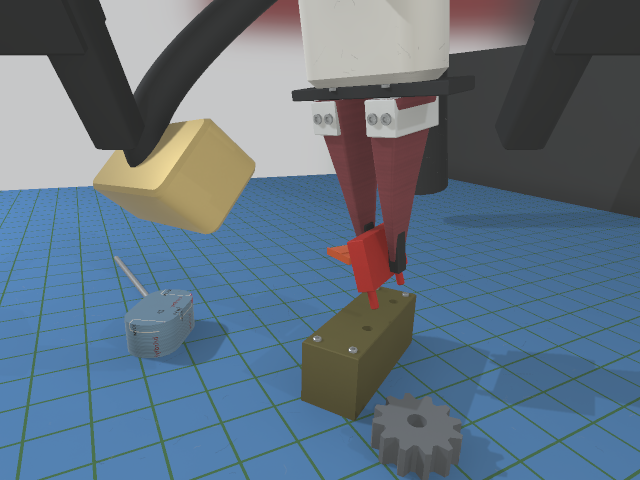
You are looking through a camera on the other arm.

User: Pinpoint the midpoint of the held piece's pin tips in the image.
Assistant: [389, 295]

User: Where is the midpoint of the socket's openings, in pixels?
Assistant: [381, 314]

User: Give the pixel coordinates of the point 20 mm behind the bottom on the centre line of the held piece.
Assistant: [381, 263]

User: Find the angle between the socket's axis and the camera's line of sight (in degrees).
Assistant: 64.0

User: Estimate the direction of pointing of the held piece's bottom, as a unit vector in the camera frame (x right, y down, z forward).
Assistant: [0.23, 0.96, 0.15]

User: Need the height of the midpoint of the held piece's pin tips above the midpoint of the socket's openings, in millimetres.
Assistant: 7.7

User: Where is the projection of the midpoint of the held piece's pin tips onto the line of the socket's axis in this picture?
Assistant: [382, 301]

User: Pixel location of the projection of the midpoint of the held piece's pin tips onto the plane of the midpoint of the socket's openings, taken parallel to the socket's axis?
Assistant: [388, 307]

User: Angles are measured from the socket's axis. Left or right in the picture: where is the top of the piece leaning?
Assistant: Left

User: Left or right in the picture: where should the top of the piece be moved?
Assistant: Right

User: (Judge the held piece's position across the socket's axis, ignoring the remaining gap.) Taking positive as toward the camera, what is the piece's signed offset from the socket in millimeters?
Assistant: -9.7 mm

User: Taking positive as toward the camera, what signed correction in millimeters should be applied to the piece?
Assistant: +9.7 mm

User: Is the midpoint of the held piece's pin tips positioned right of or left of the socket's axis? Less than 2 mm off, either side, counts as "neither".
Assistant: right

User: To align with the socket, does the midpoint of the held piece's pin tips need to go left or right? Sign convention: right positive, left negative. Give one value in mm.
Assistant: -3.4

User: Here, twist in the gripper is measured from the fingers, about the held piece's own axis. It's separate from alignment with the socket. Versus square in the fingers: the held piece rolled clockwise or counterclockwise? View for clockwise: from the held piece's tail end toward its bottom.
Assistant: counterclockwise

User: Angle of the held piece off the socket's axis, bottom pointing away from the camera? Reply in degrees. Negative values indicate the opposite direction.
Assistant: -5.7
